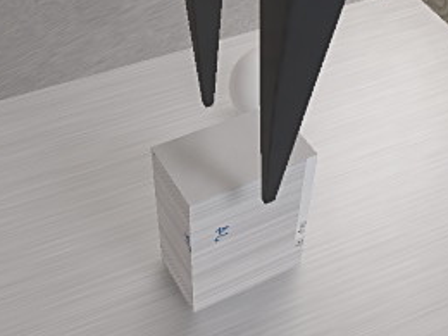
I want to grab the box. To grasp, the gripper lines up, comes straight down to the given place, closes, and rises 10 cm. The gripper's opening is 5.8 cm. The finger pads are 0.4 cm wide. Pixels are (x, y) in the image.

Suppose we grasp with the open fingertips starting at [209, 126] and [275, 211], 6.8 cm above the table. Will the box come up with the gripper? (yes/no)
yes
